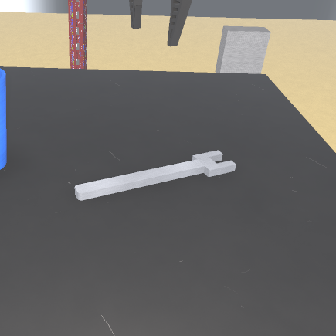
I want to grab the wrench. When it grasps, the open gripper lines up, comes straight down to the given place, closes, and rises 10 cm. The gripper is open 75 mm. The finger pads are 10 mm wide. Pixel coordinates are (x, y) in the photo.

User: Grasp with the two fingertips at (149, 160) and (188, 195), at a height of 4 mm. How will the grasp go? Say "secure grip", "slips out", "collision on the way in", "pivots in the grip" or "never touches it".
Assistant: secure grip
